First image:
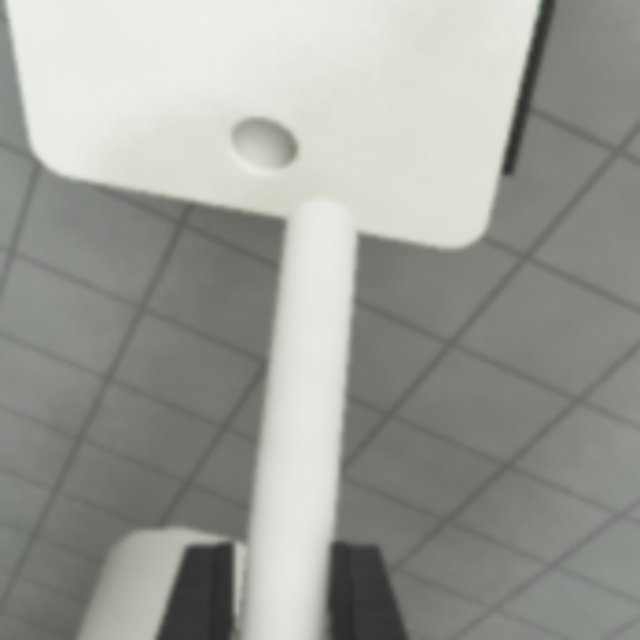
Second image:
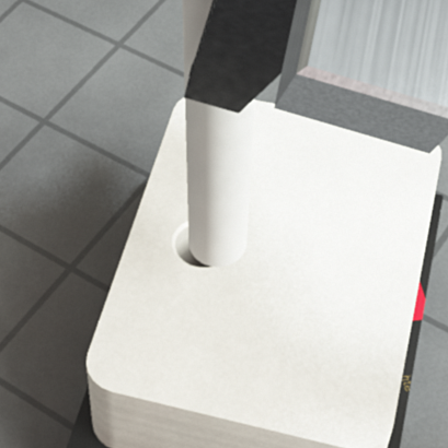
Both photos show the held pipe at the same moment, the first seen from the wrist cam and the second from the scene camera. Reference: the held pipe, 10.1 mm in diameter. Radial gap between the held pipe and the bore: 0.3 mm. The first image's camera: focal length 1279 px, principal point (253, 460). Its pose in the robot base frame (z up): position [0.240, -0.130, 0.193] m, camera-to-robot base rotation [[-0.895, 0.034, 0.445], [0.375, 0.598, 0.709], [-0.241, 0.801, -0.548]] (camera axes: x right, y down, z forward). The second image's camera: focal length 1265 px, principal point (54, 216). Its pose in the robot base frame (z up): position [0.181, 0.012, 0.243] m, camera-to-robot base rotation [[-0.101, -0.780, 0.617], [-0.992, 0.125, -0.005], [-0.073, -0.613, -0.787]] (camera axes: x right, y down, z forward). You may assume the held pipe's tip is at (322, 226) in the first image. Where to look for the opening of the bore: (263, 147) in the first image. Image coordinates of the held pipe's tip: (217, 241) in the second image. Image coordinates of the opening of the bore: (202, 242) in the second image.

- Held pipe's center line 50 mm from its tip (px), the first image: (292, 517)
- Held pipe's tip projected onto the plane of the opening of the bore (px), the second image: (214, 304)
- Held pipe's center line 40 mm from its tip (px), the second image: (219, 112)

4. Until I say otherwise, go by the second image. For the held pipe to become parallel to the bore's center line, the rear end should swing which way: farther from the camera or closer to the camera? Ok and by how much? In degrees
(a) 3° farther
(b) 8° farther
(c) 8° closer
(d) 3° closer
b

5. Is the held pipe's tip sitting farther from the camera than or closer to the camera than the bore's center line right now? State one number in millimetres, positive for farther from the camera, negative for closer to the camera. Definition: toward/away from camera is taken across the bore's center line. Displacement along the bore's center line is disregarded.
-14

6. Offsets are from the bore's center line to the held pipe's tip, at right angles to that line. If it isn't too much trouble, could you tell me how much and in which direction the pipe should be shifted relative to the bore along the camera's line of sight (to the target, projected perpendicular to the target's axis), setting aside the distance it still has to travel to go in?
14 mm away from the camera
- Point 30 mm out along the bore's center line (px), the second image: (205, 141)

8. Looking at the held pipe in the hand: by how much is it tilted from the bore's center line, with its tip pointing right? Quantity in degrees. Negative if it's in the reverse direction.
1
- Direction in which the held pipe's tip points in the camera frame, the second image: [0.10, 0.50, 0.86]
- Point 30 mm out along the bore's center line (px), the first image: (213, 285)
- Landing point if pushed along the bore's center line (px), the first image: (349, 135)

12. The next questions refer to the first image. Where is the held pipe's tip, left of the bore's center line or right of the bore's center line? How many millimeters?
Right, 12 mm

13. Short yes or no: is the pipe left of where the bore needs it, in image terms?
No
